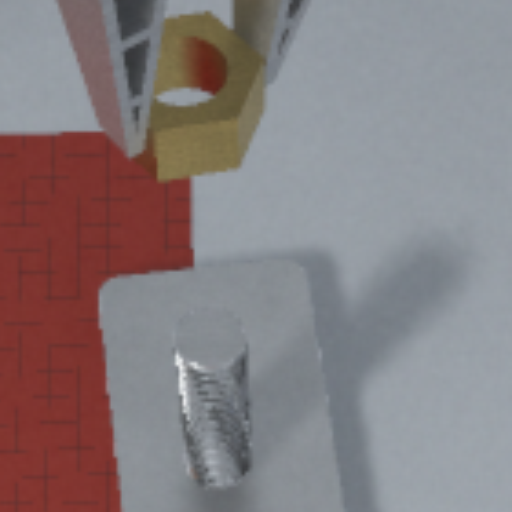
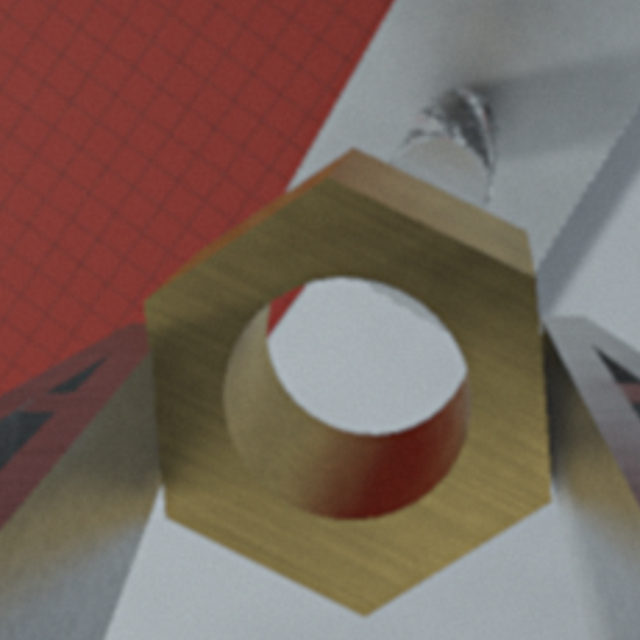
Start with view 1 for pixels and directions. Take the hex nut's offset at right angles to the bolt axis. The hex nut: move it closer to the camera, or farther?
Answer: Closer

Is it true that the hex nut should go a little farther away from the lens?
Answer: No

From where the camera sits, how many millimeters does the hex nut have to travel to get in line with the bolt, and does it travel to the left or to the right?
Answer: 2.2 mm, to the right

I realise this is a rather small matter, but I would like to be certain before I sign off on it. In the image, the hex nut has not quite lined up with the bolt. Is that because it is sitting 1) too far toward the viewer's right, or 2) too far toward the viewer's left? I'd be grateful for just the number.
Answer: 2

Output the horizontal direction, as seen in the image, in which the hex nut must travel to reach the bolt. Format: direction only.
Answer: right

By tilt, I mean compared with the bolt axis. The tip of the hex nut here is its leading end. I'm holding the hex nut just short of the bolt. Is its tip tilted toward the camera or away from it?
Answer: Toward the camera.

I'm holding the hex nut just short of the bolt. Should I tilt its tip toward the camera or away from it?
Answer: Away from the camera.
